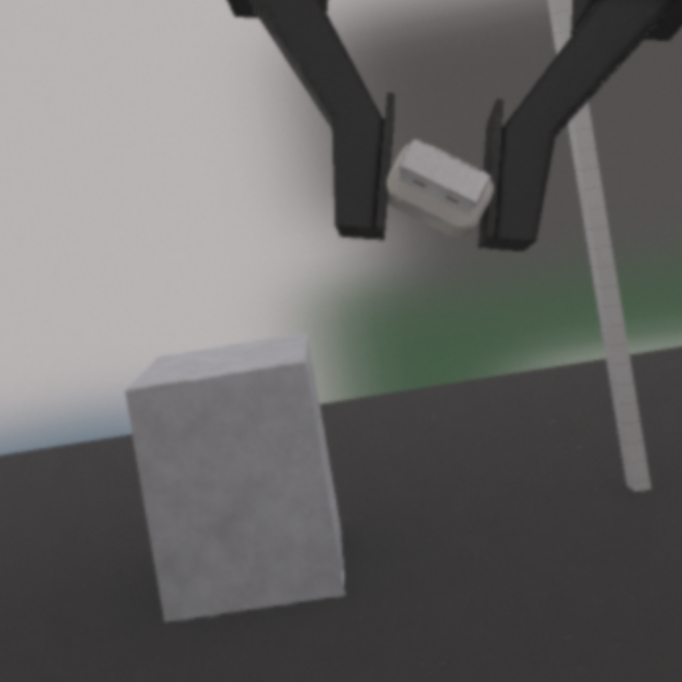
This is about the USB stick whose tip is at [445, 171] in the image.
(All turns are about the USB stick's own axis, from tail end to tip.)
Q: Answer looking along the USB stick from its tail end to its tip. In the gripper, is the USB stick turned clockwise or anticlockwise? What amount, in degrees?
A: Anticlockwise, 22°
